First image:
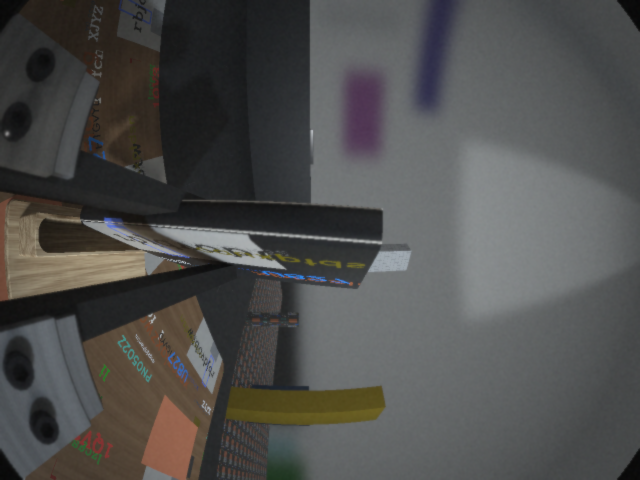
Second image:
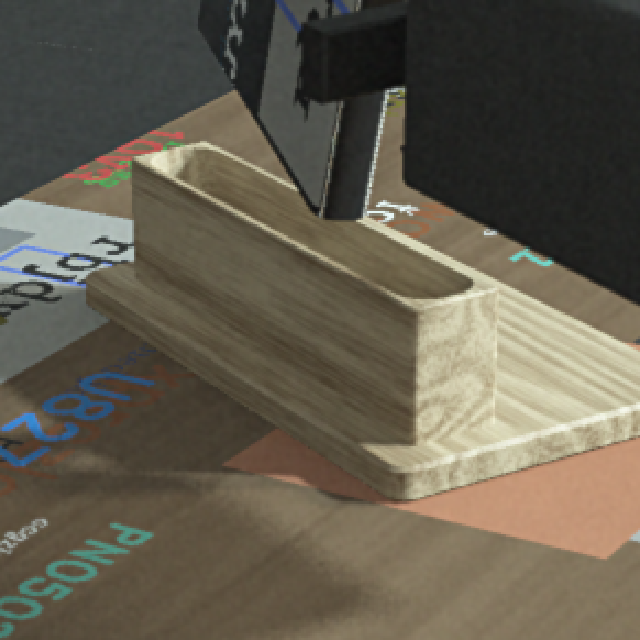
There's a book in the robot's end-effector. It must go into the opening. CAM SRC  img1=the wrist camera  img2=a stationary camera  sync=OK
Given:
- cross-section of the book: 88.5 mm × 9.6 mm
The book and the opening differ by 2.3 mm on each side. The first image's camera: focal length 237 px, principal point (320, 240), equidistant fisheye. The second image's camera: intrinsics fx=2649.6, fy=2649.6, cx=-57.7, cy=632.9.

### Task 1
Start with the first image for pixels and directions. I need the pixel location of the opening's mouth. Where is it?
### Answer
(112, 237)
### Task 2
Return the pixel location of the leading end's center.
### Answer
(146, 242)
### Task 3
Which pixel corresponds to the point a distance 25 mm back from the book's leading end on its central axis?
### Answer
(179, 247)
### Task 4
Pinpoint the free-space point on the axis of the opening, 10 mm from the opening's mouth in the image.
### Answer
(124, 236)
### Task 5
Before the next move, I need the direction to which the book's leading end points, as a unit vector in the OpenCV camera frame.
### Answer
[-0.99, -0.08, 0.13]
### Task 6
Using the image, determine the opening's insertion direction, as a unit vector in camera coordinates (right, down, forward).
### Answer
[-1.00, 0.02, -0.03]
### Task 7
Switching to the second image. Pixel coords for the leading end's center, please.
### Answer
(275, 113)
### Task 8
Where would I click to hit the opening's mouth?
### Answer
(300, 217)
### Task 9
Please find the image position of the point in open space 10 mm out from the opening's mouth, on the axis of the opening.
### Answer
(300, 163)
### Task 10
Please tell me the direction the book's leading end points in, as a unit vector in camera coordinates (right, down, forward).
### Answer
[-0.08, 0.83, 0.55]
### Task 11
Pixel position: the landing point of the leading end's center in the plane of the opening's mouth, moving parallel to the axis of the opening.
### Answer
(276, 195)
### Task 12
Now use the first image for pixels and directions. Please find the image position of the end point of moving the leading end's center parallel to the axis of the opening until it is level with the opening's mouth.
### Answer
(128, 242)
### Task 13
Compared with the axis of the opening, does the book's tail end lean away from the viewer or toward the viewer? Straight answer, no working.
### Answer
toward
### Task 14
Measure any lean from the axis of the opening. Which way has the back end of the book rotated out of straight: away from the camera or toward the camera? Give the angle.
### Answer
Toward the camera, 9.0°
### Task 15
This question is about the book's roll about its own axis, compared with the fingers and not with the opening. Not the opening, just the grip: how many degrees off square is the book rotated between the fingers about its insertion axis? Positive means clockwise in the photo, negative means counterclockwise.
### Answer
16.7°
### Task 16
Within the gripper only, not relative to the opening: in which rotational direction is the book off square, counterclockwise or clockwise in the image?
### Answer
Clockwise
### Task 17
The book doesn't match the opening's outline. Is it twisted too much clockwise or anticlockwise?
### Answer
clockwise
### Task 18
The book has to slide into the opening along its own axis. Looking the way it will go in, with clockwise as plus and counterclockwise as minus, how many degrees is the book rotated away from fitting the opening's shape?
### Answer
+16.3°
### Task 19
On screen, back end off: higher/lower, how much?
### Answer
Lower, 5.2°
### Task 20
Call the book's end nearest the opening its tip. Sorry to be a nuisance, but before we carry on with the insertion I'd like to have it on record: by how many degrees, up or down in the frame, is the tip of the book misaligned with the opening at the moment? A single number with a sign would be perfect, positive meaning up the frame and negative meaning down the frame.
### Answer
+5.2°
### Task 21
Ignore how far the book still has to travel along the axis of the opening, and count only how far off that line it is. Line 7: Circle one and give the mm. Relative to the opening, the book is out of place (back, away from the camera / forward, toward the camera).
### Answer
Back, away from the camera, 13 mm
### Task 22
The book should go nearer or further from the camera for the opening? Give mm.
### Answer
Nearer, 13 mm.
